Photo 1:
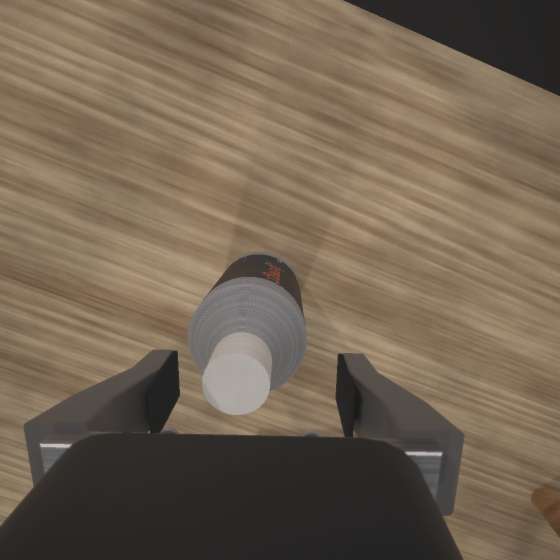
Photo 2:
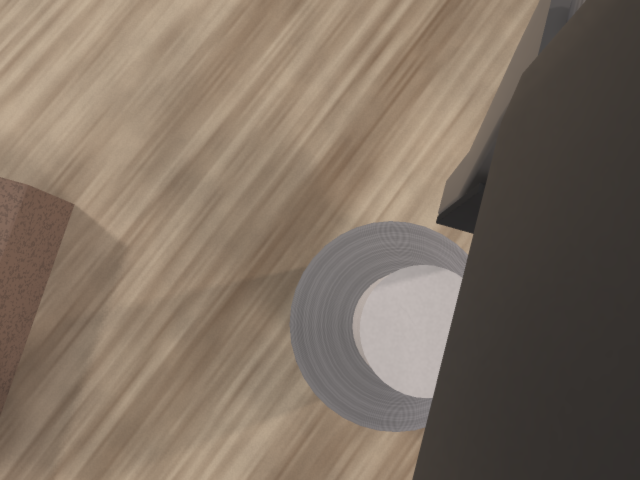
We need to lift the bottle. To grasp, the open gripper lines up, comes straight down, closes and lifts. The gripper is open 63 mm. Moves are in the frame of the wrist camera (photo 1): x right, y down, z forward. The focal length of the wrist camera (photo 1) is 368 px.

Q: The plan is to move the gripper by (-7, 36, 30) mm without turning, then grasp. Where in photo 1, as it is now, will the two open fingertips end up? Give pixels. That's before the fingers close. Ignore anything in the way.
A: (181, 430) and (311, 433)

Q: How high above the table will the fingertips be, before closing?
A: 132 mm

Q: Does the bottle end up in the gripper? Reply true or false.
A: false

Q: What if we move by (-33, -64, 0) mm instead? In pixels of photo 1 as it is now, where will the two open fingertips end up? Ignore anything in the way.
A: (97, 214) and (253, 216)

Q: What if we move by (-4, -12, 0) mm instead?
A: (169, 344) and (327, 347)
